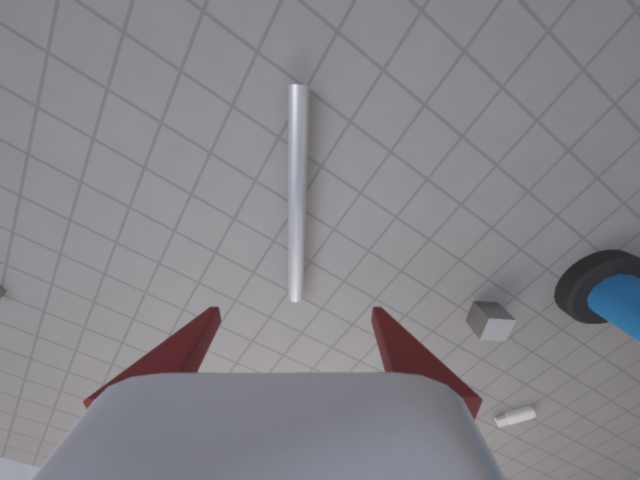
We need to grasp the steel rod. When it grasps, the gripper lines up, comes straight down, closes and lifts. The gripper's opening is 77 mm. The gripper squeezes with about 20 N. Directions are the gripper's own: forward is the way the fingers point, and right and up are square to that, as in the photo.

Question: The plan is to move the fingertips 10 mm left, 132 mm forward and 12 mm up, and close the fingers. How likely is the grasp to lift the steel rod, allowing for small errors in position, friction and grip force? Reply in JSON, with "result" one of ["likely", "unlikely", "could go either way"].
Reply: {"result": "could go either way"}
